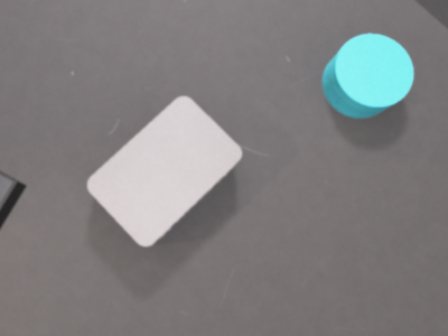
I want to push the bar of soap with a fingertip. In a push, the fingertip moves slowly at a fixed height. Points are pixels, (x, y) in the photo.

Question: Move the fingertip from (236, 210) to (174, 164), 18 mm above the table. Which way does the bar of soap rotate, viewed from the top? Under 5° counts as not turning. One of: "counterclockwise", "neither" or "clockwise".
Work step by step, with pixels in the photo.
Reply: In the photo, it goes mostly left.
The center of mass is at (165, 173).
The push's line passes above the center of mass.
Pushing left, above the center of mass, turns it counterclockwise.
Answer: counterclockwise
